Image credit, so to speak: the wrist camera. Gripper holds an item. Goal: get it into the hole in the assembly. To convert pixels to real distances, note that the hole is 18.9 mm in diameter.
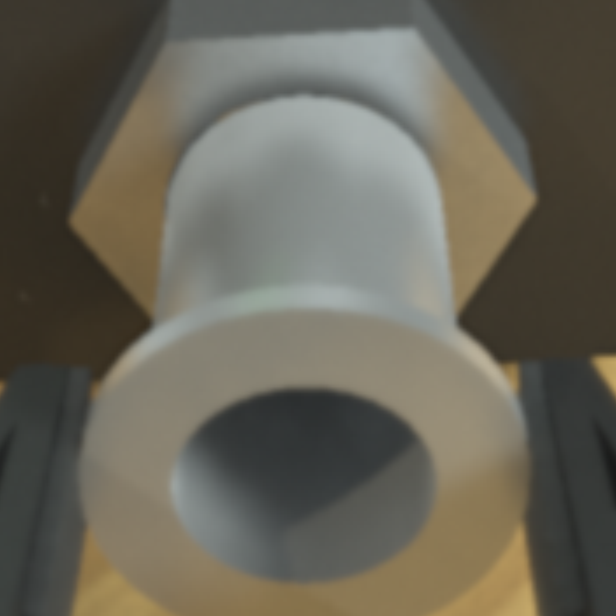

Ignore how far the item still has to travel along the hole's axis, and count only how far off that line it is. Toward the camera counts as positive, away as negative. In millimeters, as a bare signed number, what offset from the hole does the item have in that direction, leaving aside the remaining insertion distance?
1.0

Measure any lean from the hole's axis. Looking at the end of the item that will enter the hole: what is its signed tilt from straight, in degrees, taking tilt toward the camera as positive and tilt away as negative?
-2°

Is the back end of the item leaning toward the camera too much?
Yes
